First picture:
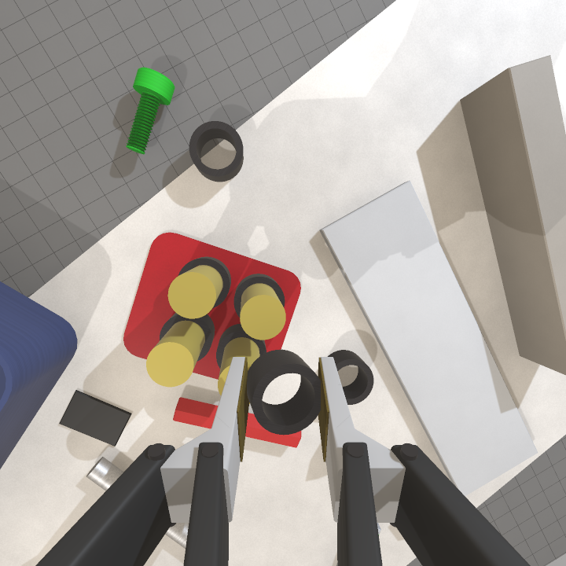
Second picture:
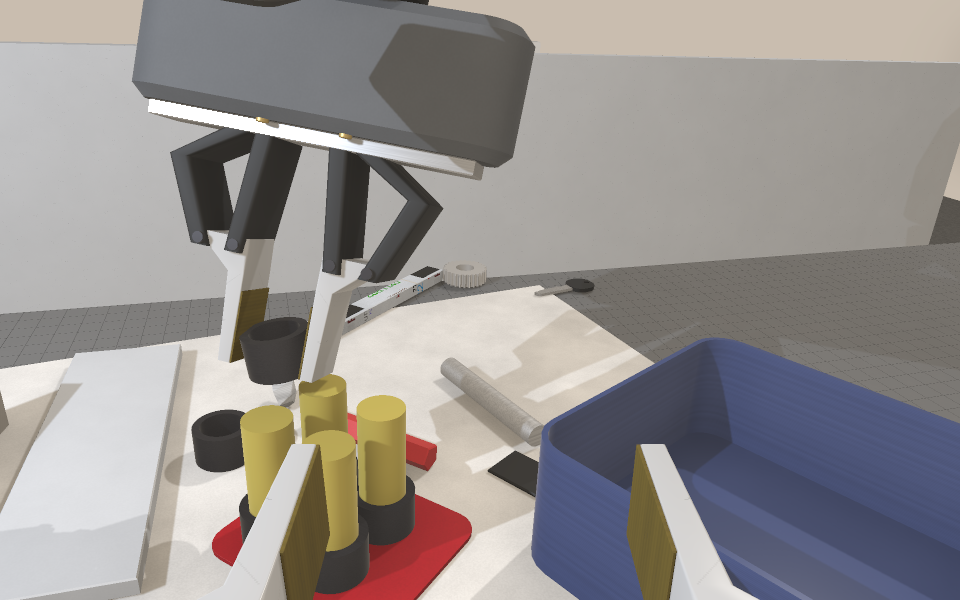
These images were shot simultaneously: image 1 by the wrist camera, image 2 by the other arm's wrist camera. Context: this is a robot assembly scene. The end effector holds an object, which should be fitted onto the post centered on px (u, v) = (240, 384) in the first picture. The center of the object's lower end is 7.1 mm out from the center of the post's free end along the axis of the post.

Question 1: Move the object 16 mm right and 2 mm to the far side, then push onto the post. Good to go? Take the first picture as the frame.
No. That move goes the wrong way. Tilt the object's tail end 9° left, pivoting on its leading end. Shift the object 16 mm left and 2 mm to the far side. Then guide it straight on.
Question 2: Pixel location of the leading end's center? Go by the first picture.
[277, 381]
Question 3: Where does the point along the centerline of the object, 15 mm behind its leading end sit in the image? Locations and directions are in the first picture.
[286, 396]
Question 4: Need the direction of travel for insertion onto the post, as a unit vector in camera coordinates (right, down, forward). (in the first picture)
[-0.10, -0.11, 0.99]
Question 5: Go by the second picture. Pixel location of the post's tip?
[322, 385]
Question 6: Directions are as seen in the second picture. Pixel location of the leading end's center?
[283, 369]
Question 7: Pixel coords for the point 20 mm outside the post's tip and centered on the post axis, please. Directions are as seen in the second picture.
[320, 342]
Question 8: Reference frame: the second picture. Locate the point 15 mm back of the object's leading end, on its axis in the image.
[275, 336]
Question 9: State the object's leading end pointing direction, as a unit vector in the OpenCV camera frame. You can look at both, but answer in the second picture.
[0.11, 0.93, 0.35]
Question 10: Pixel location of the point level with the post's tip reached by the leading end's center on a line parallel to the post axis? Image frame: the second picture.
[284, 384]
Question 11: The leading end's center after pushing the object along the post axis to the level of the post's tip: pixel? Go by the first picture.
[276, 375]
